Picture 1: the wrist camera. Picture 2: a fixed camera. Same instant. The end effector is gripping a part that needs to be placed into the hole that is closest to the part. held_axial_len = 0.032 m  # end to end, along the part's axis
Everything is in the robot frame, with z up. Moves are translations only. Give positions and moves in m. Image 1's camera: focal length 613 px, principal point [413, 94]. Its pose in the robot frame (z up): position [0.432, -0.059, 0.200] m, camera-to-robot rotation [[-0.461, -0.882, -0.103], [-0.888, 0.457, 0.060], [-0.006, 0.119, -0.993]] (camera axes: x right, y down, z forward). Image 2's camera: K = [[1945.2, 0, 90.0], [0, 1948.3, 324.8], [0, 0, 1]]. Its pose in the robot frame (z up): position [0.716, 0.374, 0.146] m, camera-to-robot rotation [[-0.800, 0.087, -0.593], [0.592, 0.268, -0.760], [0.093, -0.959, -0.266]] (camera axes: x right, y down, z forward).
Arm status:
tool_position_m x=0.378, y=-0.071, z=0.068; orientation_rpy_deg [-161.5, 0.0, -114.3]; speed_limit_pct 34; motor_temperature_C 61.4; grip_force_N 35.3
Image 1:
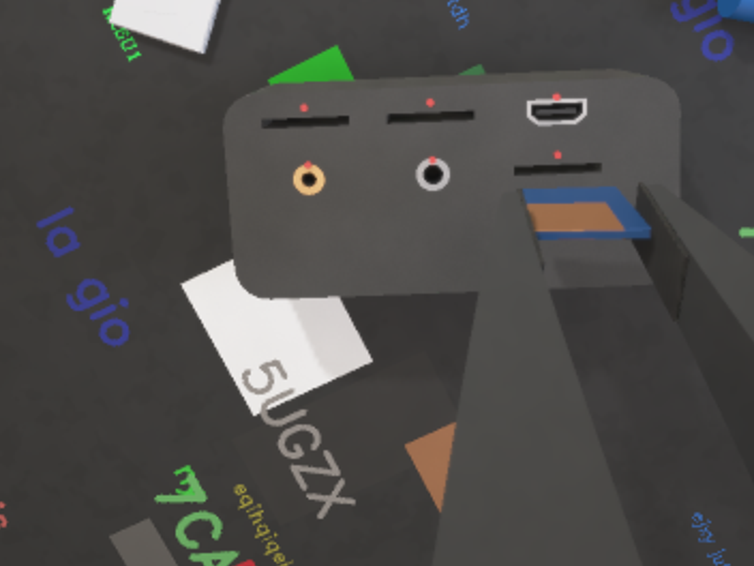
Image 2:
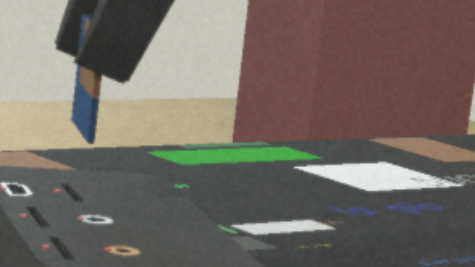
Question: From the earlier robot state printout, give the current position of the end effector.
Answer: x=0.378, y=-0.071, z=0.068
